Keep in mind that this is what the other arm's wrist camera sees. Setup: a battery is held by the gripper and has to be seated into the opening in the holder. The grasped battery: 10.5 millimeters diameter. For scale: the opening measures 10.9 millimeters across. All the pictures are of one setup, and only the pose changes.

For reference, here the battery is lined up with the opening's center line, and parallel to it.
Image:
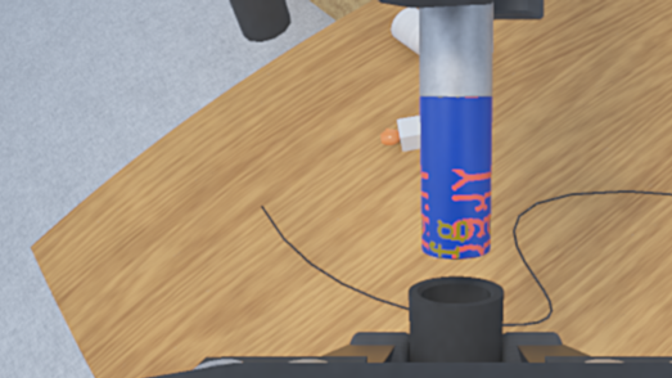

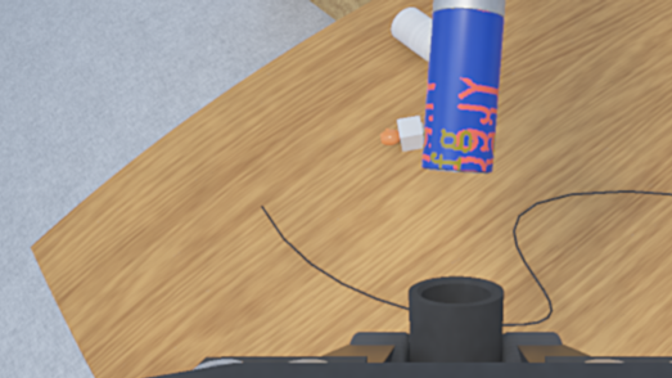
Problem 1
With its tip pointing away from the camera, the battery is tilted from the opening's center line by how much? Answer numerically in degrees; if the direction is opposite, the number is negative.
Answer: -7
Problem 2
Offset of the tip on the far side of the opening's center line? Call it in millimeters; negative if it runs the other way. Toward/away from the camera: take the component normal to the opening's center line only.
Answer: 0
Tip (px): (456, 171)
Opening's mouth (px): (456, 290)
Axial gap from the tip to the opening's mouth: 19 mm

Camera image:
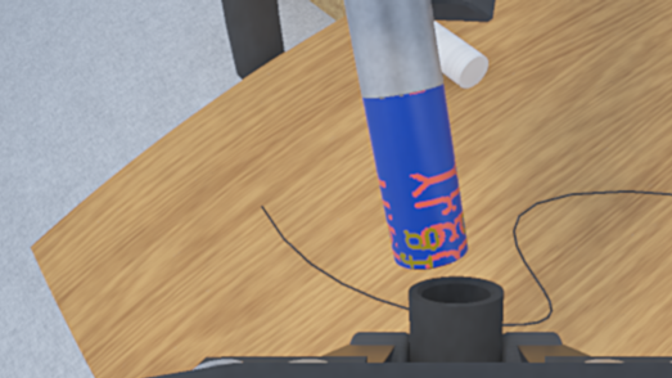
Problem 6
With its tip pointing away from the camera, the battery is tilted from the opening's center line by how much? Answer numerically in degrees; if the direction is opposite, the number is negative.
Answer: 7
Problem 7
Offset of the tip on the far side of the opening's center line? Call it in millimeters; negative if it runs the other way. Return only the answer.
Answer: -8
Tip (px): (431, 255)
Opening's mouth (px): (456, 290)
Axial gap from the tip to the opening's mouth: 8 mm

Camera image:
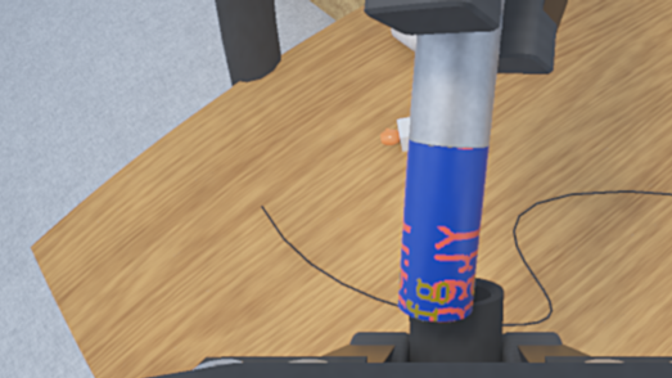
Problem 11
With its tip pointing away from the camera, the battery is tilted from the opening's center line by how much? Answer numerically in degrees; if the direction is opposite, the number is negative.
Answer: 2
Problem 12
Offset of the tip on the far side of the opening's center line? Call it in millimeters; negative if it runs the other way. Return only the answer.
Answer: -10
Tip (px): (434, 309)
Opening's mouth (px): (456, 290)
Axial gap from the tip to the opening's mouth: 1 mm

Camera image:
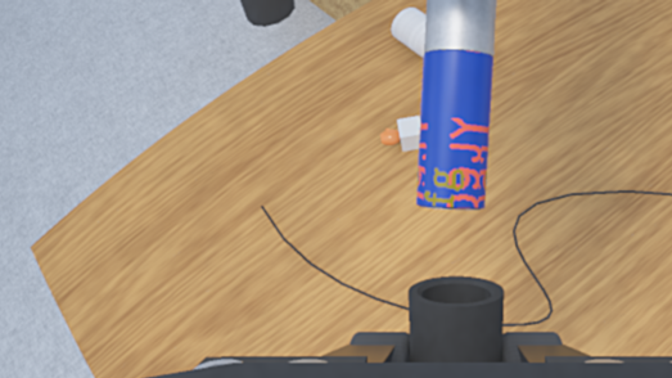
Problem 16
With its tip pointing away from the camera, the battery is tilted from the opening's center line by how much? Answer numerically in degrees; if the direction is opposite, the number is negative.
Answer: -8
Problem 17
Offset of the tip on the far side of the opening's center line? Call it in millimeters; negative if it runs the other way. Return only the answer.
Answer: 2
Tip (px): (450, 207)
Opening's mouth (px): (456, 290)
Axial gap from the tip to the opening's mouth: 13 mm

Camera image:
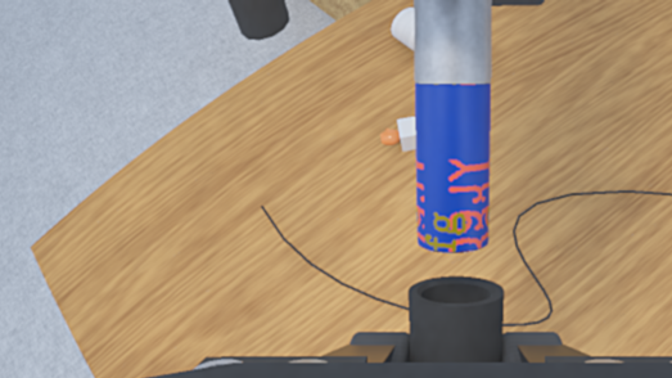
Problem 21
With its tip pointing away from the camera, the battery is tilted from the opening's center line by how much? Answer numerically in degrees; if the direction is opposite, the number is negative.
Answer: 2
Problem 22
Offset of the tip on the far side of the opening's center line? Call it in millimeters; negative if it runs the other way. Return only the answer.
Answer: -3
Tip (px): (453, 244)
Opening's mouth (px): (456, 290)
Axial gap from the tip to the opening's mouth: 8 mm

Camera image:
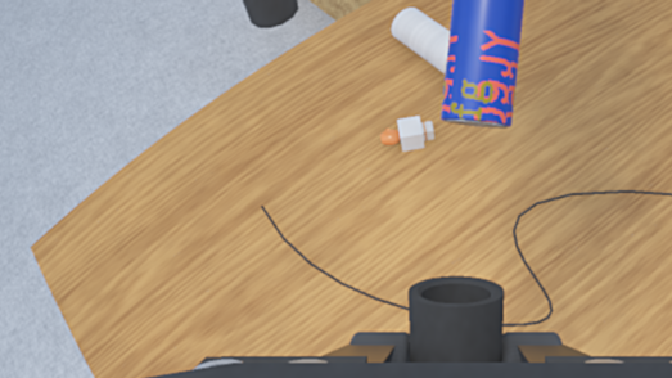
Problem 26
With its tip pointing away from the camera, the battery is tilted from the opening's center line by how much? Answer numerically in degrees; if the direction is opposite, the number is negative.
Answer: -8
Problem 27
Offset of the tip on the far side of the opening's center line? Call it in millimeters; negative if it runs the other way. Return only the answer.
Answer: 2
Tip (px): (475, 124)
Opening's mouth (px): (456, 290)
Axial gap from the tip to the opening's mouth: 26 mm

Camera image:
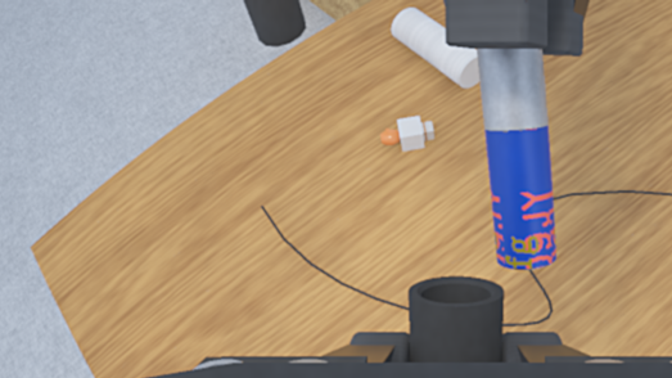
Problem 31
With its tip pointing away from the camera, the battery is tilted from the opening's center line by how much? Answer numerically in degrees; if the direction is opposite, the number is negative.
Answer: 2
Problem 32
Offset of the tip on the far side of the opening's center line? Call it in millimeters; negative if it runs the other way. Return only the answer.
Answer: 14
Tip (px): (526, 261)
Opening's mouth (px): (456, 290)
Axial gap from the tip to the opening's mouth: 1 mm
